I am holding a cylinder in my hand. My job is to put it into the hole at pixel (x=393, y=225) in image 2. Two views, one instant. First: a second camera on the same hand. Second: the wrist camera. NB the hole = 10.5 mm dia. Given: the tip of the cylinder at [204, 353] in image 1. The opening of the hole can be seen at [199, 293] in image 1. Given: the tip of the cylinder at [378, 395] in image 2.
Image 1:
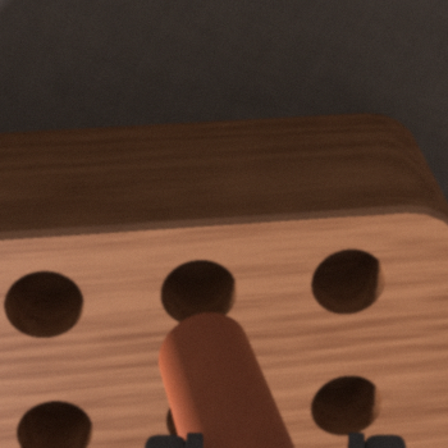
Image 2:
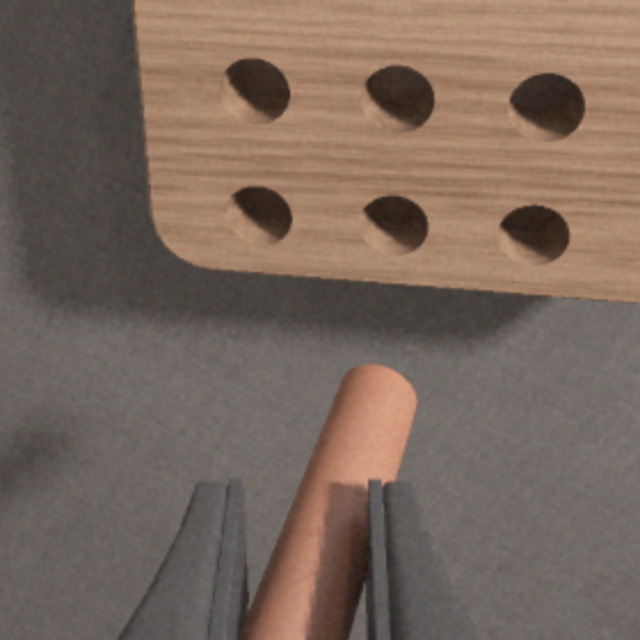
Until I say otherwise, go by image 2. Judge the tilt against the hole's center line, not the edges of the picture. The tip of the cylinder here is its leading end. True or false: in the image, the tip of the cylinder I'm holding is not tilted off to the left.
True
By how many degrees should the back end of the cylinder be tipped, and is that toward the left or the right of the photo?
9°, toward the right.
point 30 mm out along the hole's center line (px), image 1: [210, 447]
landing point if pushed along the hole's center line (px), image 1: [195, 231]
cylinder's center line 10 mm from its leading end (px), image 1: [223, 407]
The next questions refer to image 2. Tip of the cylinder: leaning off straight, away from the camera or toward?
Toward
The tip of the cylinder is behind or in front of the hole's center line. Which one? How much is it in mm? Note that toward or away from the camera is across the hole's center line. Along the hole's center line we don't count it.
9.6 mm behind
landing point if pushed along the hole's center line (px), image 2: [393, 279]
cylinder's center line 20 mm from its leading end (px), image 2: [334, 521]
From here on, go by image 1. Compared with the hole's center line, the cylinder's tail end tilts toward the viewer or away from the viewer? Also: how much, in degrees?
3 deg toward
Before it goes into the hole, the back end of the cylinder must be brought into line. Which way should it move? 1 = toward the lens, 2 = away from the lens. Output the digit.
2
